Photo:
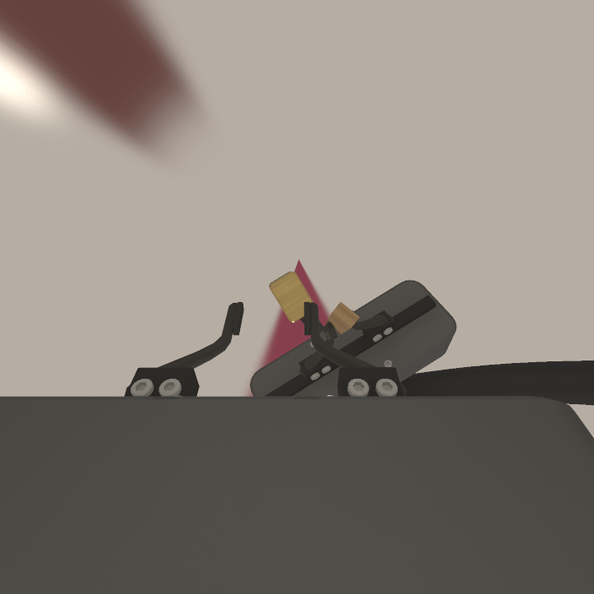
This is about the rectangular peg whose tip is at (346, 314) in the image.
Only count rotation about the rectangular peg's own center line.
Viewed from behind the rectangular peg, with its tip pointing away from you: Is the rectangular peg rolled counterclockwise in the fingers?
no

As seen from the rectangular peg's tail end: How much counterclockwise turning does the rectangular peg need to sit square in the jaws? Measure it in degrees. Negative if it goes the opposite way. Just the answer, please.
19
